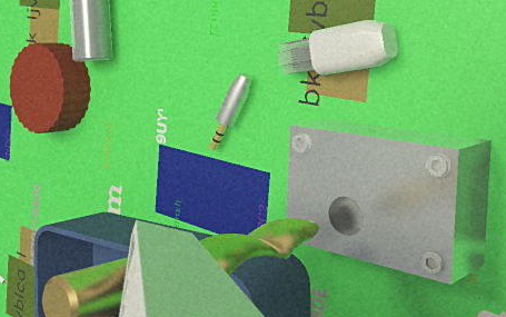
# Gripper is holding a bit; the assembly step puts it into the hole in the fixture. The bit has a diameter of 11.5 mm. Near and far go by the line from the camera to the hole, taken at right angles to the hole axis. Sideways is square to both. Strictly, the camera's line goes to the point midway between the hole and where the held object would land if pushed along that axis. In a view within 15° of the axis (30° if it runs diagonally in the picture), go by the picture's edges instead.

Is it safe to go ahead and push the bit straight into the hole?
No. Shift the bit 0.6 mm up in the image and 1.4 mm away from the camera. Then push it straight in.
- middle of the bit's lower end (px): [304, 232]
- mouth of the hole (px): [345, 216]
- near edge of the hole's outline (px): [361, 210]
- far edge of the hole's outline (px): [330, 221]
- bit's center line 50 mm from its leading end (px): [197, 264]
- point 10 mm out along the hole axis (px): [329, 221]
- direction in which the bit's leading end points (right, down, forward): [0.68, 0.01, 0.73]
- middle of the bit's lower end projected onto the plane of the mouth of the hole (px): [350, 216]
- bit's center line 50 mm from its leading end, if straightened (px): [195, 270]
